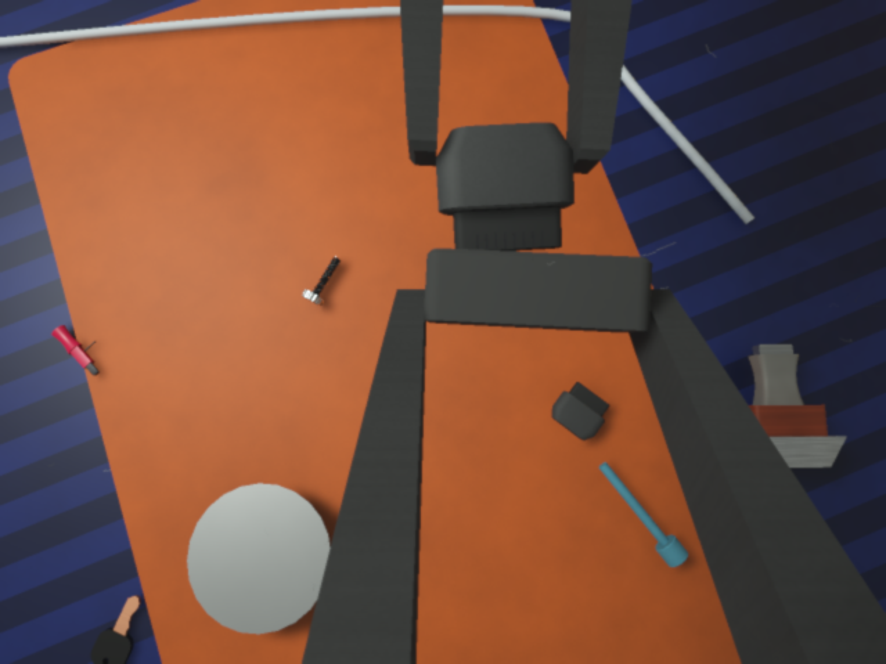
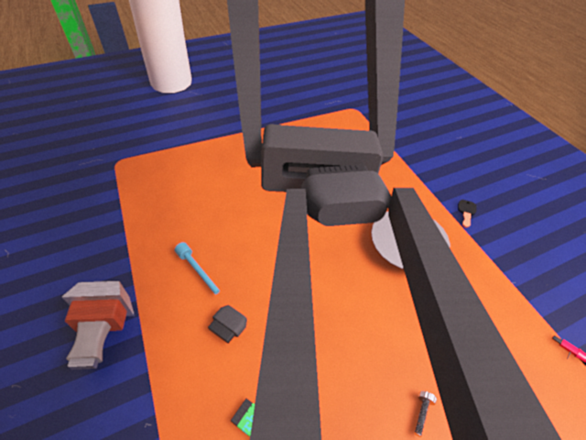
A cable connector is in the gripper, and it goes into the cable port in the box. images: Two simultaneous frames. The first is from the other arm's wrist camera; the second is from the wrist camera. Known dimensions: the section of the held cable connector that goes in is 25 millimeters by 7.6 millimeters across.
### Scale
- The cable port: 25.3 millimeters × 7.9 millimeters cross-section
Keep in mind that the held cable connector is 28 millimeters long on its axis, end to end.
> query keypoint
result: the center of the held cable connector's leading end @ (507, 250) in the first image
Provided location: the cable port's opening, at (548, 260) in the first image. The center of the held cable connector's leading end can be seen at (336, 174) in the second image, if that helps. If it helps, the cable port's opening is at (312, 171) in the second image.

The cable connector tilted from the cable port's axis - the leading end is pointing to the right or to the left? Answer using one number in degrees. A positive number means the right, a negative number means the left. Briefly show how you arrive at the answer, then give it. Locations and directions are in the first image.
Leading end at (507, 250)
20 mm back along its center line: (504, 164)
If it were straight, that would be at (512, 167)
The difference has a component of 7.7 px to the left
At about 4.26 px/mm, that's 7.7 / 4.26 = 1.8 mm
Its back end leans asin(1.8 / 20) = 5° that way, so its leading end points to the right
=> 5
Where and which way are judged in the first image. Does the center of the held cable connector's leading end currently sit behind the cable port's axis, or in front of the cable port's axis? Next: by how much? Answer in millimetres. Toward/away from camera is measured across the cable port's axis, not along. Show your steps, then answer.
The first image: leading end at (507, 250), cable port at (548, 260)
The second image: leading end at (336, 174), cable port at (312, 171)
Let g be the gap along the axis, d the offset away from the first image's camera, and s the offset to the right in the first image
s ≈ -9.7 mm
In the first image it looks 2.0 mm out along the axis: 0.99 g - 0.15 d - 0.01 s = 2.0
In the second image it looks 1.9 mm out along the axis: 0.59 g + 0.78 d - 0.21 s = 1.9
Solving: g = 1.7 mm, d = -1.5 mm
=> in front, 1.5 mm
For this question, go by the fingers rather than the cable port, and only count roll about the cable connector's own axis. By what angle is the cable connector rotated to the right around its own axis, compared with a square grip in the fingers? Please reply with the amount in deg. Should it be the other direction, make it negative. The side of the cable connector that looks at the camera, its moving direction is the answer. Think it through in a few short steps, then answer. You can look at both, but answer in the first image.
Across its leading end, its midline runs from (455, 253) to (560, 247)
Square in the fingers, that would run from (455, 253) to (560, 247)
So it's rolled about 0°
=> 0
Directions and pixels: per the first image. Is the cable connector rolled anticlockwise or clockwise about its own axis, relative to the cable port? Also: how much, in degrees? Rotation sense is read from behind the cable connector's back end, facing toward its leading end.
anticlockwise, 5°
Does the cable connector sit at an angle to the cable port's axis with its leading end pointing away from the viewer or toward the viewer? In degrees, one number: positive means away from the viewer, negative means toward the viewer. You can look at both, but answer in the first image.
7
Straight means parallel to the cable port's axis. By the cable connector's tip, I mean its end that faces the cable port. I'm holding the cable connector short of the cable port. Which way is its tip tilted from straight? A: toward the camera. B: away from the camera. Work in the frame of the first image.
B
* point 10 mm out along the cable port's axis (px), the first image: (550, 218)
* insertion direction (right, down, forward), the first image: [-0.05, 1.00, -0.01]
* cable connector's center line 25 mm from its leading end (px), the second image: (350, 208)
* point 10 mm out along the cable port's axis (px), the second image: (313, 186)
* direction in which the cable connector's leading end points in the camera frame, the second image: [-0.12, -0.60, 0.79]
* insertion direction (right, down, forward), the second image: [-0.01, -0.69, 0.73]
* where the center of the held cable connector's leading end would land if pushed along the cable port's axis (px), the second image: (335, 171)
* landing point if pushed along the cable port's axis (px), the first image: (507, 258)
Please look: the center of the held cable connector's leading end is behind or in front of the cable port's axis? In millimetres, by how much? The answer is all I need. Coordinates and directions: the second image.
behind, 1.6 mm
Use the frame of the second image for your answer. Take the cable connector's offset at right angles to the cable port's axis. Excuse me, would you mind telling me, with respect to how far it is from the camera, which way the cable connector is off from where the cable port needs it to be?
Too far from the camera
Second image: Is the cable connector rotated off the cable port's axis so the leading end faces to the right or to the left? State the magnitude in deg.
left, 7°
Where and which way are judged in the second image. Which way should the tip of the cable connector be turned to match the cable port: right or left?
Right
